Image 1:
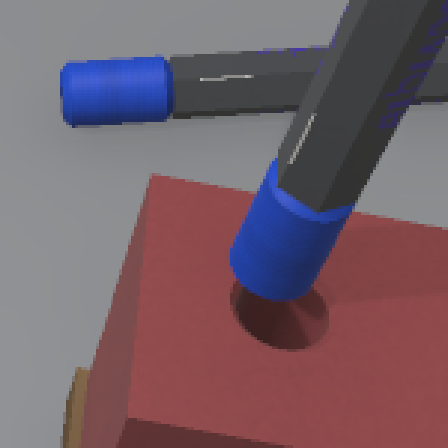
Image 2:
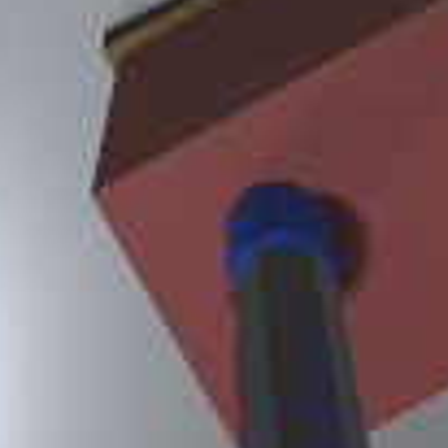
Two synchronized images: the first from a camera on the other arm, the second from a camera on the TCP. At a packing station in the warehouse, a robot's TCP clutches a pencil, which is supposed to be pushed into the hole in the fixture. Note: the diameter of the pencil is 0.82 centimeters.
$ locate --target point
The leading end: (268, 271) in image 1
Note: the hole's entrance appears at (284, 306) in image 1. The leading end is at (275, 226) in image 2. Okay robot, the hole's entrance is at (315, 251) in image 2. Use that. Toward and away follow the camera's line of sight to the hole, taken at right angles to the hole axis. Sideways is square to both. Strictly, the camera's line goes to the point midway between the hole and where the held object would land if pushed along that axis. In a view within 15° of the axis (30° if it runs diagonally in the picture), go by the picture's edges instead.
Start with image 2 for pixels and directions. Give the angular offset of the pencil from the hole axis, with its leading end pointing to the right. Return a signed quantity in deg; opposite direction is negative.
-3

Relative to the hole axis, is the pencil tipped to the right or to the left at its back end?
Right

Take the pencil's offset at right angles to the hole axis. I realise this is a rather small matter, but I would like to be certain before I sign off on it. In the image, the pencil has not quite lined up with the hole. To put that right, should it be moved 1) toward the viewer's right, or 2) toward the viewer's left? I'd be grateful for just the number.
1

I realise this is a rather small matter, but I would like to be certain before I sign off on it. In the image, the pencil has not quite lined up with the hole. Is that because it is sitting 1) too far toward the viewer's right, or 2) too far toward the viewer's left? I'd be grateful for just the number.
2

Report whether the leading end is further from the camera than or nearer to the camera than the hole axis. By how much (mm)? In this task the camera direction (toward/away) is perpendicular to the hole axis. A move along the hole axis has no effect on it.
2.3 mm nearer

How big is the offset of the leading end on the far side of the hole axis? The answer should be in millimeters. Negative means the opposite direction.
-2.3

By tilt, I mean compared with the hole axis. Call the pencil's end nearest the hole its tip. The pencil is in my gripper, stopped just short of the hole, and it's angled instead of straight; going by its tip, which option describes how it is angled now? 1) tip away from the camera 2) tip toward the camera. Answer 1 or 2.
1

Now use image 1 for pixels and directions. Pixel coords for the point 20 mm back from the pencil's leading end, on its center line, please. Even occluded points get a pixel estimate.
(340, 130)

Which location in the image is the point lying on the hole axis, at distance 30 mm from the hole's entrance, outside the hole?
(380, 85)

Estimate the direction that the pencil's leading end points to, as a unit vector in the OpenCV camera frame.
[-0.19, 0.59, 0.79]

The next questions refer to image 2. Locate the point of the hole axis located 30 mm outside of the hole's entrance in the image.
(322, 428)

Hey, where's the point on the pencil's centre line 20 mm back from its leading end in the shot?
(288, 325)

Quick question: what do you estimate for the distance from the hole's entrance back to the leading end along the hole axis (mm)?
0.3

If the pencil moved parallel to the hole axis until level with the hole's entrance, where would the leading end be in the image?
(275, 224)

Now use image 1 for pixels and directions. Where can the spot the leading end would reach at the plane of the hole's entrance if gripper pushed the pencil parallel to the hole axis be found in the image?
(267, 273)

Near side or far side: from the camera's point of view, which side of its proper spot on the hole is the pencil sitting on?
Far side
